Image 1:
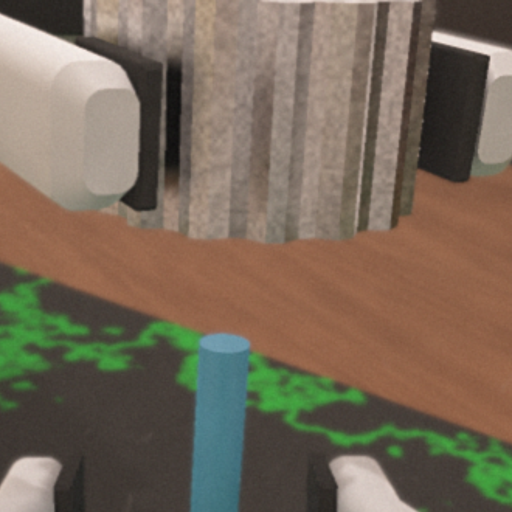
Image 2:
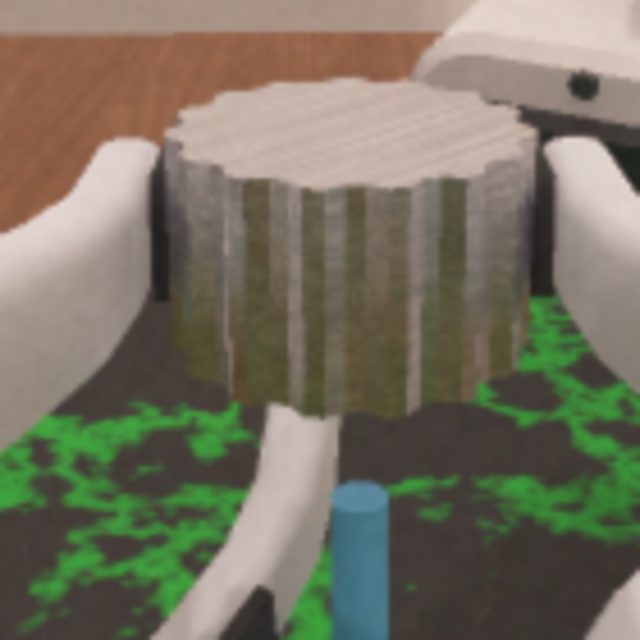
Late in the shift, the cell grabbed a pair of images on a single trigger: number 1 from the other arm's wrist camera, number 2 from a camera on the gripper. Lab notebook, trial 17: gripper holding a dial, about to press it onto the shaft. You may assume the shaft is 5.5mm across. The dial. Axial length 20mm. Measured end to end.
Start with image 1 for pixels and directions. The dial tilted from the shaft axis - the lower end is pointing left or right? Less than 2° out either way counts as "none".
none

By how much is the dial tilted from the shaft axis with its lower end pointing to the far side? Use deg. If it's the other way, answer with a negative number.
-1

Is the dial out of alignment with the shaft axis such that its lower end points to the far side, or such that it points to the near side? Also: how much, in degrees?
near side, 1°

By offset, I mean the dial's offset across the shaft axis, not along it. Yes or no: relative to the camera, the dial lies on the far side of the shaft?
No

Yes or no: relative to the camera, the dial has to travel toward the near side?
No
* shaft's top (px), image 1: (224, 343)
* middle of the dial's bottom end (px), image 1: (248, 199)
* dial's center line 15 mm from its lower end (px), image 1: (256, 43)
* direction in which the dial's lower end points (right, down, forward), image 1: [-0.03, 0.91, 0.41]
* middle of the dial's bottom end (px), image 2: (350, 332)
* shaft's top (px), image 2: (359, 497)
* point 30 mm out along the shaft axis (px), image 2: (359, 194)
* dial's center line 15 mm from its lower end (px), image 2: (350, 178)
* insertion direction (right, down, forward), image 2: [0.00, 0.97, 0.25]
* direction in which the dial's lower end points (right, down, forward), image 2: [0.00, 0.96, 0.27]
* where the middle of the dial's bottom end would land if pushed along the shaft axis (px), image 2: (350, 488)
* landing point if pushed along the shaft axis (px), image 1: (238, 347)

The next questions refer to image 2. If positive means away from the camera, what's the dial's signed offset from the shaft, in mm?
+2 mm

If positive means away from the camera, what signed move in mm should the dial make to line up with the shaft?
-2 mm
